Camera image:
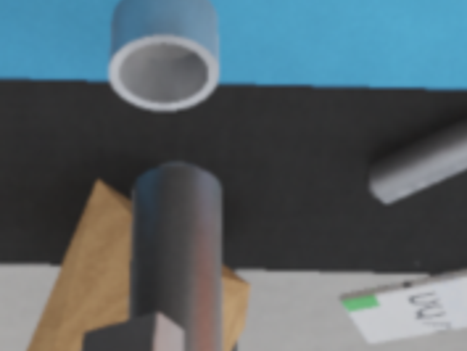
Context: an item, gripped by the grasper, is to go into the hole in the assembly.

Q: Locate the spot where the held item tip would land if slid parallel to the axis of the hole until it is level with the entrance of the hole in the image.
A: [178, 93]
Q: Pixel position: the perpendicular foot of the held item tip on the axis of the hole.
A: [162, 162]
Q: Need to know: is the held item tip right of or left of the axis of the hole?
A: Right
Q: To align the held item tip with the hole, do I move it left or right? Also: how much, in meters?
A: 0.0021 m left
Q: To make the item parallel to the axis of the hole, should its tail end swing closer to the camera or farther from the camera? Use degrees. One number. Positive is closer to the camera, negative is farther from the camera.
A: 0
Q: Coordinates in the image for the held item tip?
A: [177, 180]
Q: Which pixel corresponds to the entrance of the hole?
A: [163, 74]
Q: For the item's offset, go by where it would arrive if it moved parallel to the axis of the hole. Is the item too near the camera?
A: No
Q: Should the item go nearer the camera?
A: Yes
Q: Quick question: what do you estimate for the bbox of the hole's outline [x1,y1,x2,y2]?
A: [119, 42, 208, 103]
